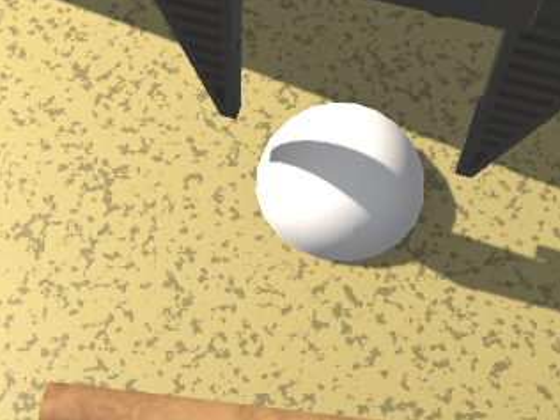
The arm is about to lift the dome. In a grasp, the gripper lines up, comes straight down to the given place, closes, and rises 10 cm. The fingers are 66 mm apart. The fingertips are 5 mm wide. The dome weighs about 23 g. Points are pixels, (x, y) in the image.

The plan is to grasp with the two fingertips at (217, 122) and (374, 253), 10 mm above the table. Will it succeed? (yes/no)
no
